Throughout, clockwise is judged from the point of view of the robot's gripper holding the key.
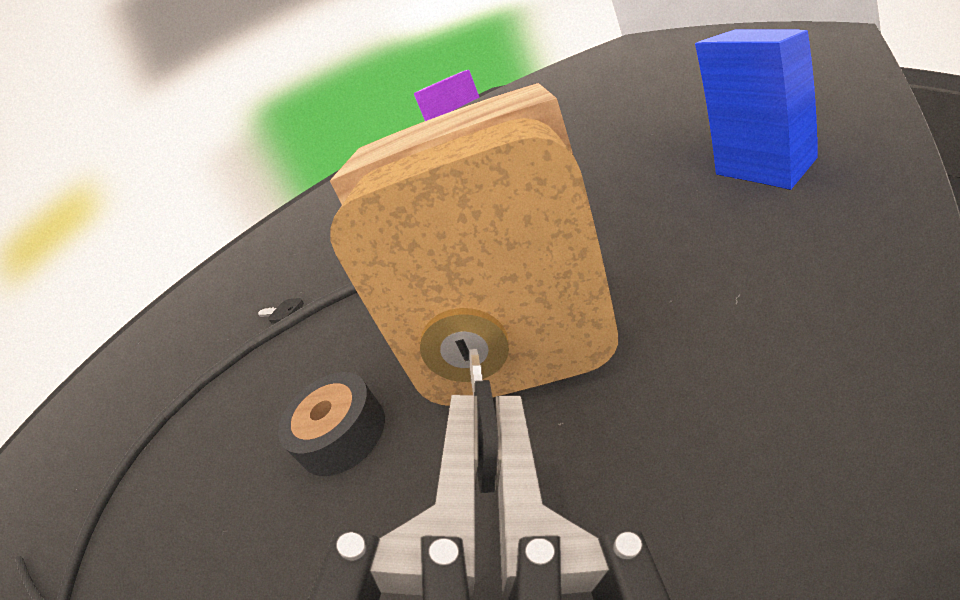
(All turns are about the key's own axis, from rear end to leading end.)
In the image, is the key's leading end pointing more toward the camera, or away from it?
Away
